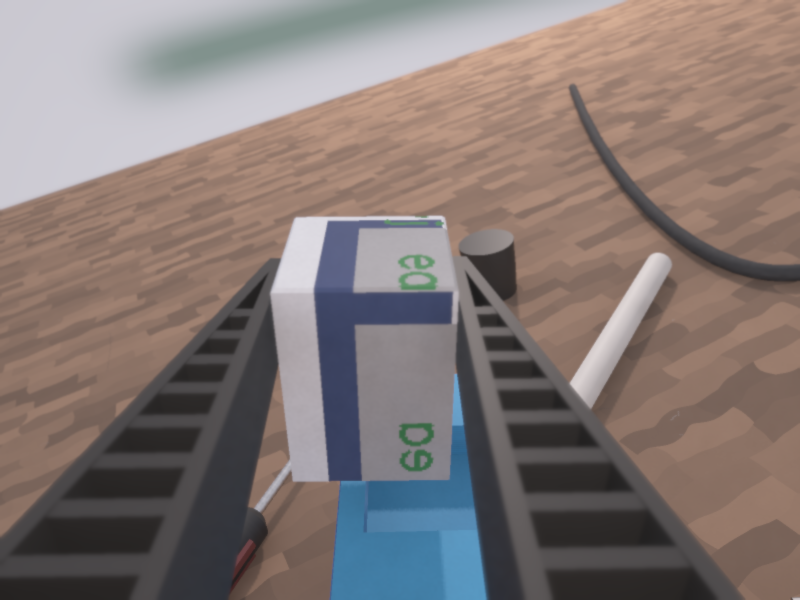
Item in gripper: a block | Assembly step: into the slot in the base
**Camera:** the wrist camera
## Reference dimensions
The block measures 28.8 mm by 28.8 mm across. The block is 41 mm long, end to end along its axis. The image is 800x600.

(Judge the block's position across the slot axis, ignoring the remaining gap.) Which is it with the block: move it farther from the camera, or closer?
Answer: Move it closer to the camera, 2.3 mm.

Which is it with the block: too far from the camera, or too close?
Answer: Too far from the camera, 2.3 mm.

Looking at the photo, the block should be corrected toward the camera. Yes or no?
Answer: Yes

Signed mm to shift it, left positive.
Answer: -12.9 mm

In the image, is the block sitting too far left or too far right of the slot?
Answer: Left

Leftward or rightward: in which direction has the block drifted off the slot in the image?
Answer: Leftward
